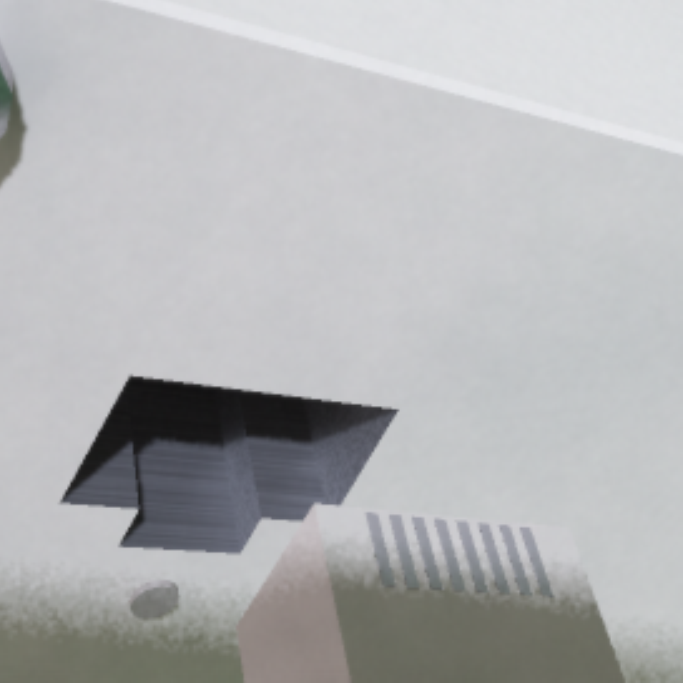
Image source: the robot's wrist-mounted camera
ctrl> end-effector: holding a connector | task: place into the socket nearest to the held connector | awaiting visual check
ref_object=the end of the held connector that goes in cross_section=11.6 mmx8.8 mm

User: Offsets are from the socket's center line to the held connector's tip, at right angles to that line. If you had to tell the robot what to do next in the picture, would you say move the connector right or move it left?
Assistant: I'd say move it left.
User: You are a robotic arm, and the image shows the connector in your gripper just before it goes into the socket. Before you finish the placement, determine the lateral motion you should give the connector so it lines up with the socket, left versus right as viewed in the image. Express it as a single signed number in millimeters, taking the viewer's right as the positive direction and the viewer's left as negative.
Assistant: -5.6 mm
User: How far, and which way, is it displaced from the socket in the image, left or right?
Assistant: 5.6 mm right
